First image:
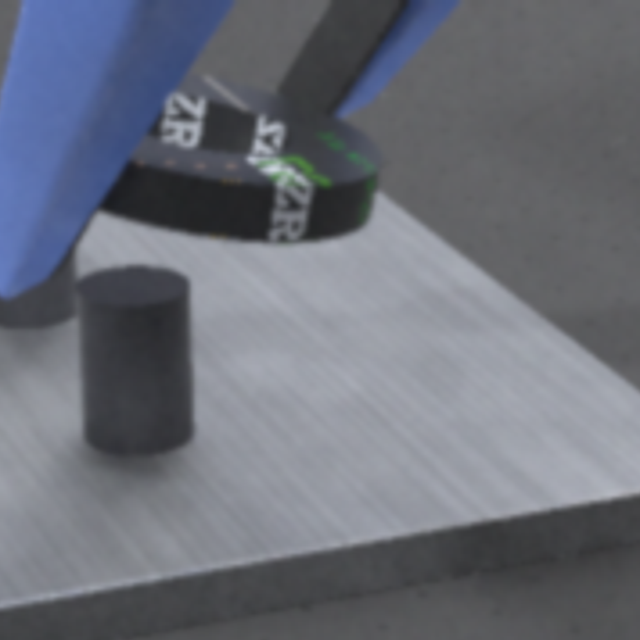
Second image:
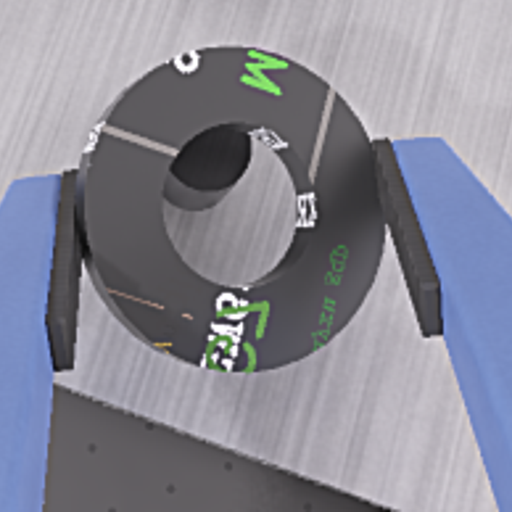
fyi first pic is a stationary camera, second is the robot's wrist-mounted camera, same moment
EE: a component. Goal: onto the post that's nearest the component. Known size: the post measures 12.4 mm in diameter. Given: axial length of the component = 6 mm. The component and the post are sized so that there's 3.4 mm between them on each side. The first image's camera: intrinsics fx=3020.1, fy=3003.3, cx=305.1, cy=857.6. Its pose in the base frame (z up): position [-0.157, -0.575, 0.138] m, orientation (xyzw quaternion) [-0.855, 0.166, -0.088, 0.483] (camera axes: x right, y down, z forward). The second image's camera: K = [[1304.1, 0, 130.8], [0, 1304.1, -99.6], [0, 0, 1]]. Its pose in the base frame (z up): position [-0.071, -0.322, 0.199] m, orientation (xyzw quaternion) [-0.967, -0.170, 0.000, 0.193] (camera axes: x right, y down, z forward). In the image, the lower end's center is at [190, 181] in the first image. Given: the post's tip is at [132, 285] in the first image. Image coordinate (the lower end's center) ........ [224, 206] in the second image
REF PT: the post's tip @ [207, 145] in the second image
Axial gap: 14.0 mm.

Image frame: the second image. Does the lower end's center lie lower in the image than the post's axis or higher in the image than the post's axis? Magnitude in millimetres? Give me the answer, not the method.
10.3 mm lower
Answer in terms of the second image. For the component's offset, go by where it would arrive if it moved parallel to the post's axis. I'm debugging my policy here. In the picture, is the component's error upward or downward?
Downward
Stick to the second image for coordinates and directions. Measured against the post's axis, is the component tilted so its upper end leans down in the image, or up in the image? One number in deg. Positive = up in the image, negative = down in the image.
-5.5
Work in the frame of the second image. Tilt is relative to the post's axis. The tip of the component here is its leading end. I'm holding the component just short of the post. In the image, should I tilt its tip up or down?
Down
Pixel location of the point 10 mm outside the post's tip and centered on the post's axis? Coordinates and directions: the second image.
[216, 130]
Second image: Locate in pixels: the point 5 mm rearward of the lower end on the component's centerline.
[236, 204]
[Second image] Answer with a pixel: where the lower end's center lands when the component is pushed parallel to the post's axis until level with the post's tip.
[210, 222]
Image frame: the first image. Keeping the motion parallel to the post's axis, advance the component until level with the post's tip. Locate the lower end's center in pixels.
[194, 310]
